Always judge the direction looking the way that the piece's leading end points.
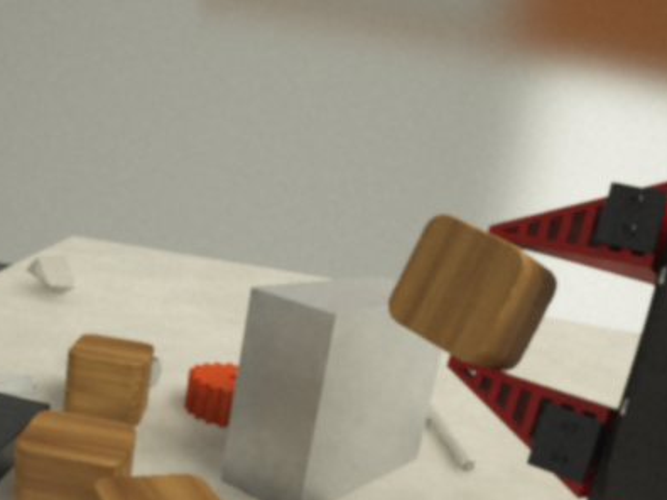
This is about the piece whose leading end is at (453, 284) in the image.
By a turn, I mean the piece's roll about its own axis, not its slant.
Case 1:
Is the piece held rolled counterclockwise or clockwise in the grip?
Counterclockwise

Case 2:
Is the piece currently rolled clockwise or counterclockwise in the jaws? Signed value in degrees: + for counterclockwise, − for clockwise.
11
